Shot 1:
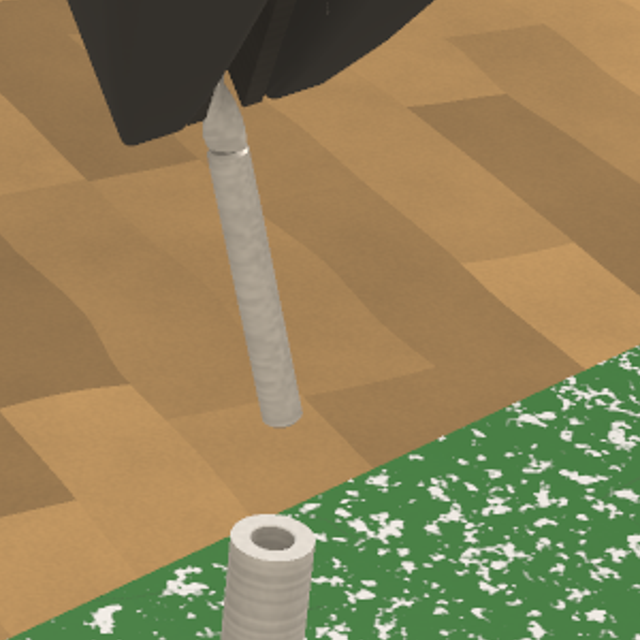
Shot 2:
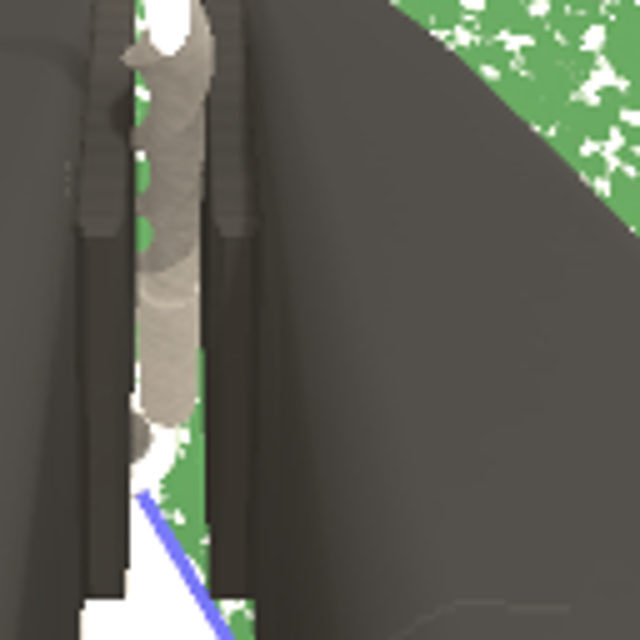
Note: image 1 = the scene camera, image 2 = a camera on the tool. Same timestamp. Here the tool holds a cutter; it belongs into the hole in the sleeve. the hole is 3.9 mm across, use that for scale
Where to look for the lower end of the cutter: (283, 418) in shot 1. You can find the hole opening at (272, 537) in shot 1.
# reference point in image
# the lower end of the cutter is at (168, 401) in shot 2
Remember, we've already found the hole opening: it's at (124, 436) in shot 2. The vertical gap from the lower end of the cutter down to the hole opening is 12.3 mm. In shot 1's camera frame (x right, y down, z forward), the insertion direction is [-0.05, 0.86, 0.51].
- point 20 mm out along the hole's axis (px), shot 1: (293, 341)
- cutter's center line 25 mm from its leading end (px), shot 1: (231, 168)
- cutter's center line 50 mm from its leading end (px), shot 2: (168, 109)
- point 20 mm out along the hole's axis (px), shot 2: (203, 379)
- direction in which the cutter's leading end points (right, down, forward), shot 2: [0.00, 0.44, 0.90]
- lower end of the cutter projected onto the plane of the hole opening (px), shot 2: (122, 434)
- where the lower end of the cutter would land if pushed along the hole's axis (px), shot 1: (270, 536)
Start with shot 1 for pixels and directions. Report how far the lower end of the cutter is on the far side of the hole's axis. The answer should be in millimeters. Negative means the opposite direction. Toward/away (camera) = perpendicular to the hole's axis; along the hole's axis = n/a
0.1
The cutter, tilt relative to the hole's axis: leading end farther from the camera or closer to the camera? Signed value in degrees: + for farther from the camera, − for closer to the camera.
3
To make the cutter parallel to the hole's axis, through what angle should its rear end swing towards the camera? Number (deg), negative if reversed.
-3
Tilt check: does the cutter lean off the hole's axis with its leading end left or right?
right
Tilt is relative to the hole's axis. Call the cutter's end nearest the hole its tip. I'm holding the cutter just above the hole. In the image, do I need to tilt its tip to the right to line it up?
No
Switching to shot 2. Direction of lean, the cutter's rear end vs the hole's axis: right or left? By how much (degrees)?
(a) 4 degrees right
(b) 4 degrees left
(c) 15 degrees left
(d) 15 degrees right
c
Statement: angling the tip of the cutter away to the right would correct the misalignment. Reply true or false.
false
